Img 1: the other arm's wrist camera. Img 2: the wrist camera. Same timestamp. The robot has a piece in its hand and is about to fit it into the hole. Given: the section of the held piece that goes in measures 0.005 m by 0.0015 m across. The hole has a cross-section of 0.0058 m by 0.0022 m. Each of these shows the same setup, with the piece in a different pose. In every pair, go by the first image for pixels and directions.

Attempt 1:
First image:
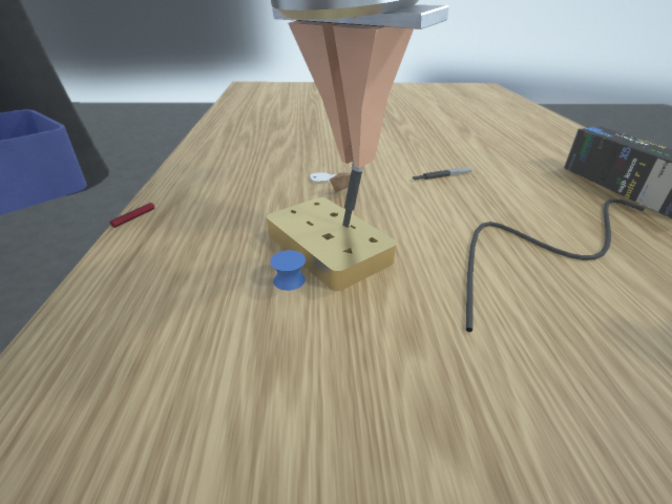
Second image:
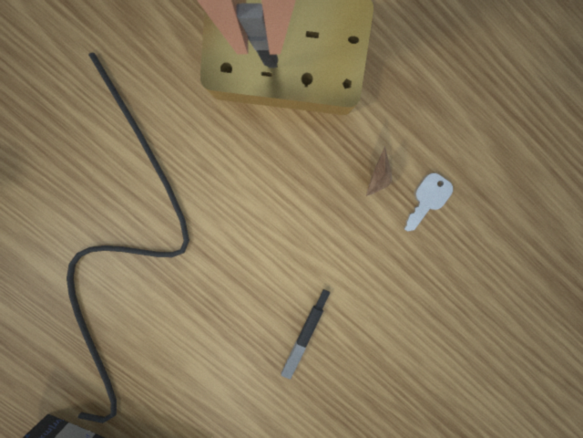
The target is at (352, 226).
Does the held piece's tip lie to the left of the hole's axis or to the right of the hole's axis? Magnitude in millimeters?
5.0 mm left
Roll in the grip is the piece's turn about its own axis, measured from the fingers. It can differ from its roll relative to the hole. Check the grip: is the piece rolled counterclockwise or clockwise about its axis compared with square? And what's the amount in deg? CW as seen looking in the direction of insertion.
0 degrees
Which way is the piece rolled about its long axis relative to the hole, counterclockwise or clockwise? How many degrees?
7 degrees counterclockwise
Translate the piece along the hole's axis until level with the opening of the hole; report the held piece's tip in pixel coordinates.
(345, 226)

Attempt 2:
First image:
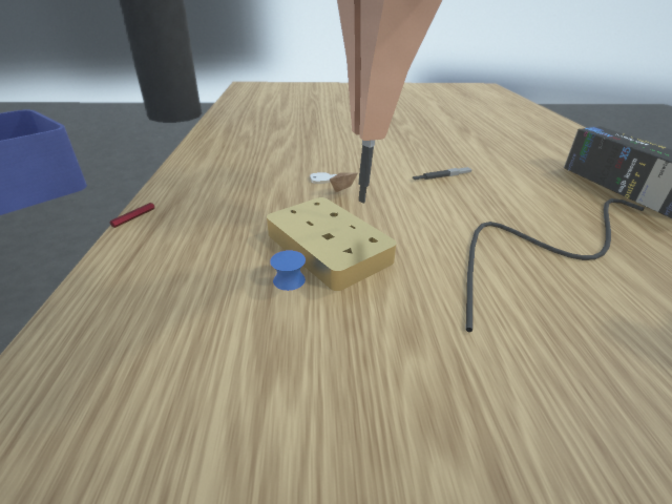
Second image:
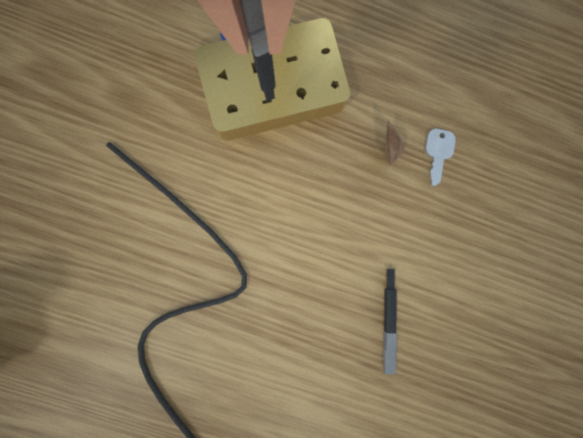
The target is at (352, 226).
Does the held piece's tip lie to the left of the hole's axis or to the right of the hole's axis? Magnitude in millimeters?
5.6 mm right
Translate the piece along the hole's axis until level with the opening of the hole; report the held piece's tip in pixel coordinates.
(360, 222)

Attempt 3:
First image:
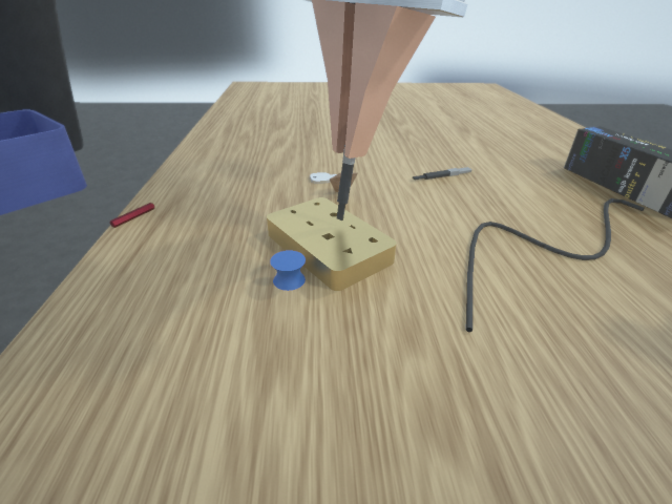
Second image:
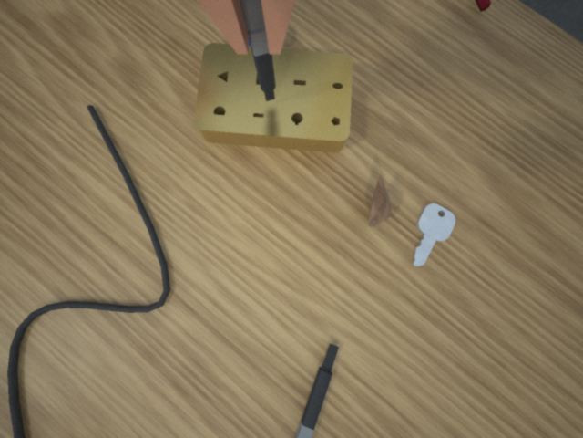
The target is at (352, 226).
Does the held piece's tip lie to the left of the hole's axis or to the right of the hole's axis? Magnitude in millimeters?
9.3 mm left
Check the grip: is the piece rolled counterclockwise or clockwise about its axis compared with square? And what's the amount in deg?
16 degrees counterclockwise
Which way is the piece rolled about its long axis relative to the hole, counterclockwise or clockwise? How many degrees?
20 degrees counterclockwise
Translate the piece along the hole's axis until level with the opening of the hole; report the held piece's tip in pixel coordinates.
(339, 225)

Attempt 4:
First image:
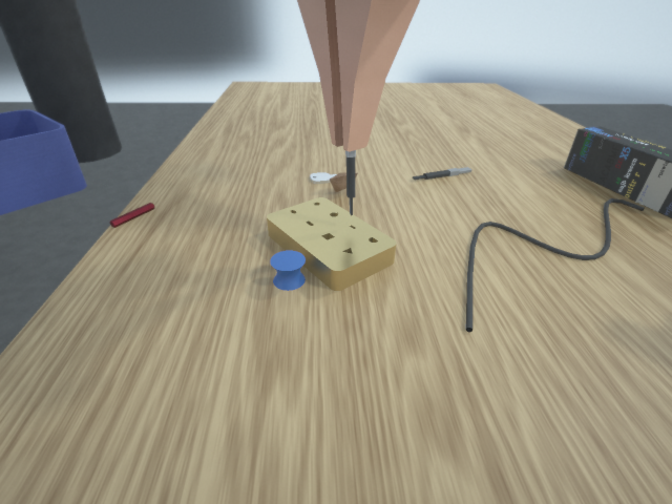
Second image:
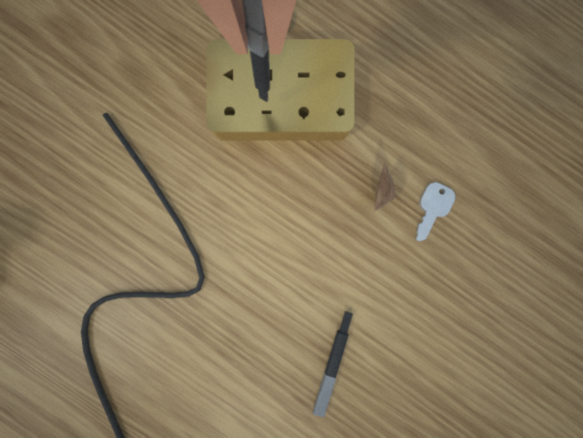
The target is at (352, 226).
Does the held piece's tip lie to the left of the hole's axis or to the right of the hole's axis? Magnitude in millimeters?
1.4 mm left
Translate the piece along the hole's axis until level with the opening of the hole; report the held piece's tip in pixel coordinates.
(350, 227)

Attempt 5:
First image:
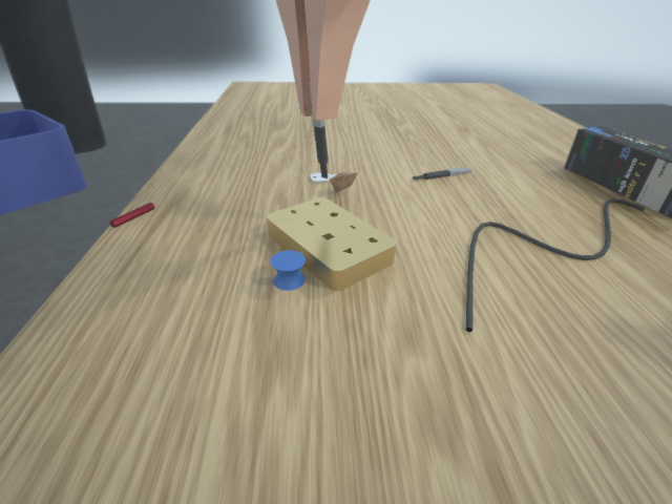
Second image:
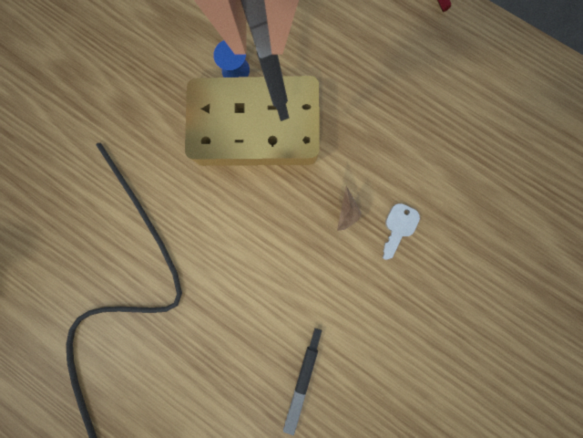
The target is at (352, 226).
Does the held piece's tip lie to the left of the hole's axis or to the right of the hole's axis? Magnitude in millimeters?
20.9 mm left
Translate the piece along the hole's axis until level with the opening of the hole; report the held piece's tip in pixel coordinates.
(324, 210)
